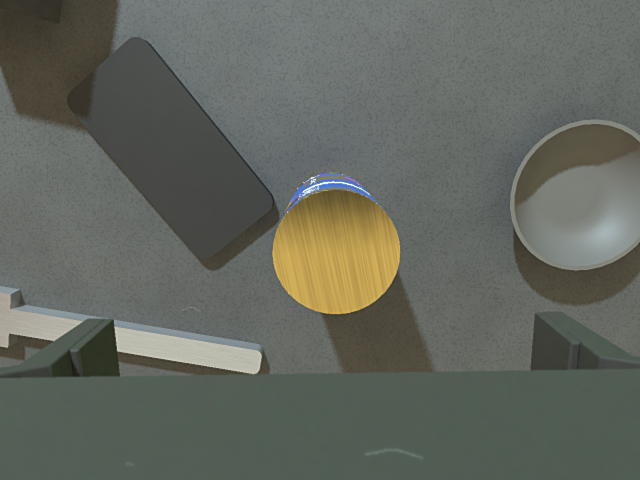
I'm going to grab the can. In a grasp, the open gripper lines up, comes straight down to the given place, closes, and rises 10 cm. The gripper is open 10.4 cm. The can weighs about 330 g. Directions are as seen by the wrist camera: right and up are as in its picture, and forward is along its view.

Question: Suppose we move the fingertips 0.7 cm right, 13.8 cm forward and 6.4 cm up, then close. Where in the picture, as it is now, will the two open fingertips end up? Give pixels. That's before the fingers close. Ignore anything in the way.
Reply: (238, 174) and (431, 170)

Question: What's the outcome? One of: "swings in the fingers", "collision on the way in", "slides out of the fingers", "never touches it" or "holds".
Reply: slides out of the fingers

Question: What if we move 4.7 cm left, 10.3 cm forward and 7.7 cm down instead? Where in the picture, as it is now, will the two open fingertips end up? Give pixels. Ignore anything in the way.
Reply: (109, 466) and (332, 463)

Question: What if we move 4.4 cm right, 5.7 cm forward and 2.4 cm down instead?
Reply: (300, 382) and (581, 377)

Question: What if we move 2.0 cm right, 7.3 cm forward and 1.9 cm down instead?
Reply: (243, 357) and (500, 354)

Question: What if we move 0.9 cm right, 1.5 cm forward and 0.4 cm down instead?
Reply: (173, 355) and (540, 349)

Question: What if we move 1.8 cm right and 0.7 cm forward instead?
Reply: (196, 347) and (586, 342)

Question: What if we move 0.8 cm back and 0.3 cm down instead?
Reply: (103, 375) and (546, 368)

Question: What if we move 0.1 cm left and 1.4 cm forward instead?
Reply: (135, 341) and (506, 335)
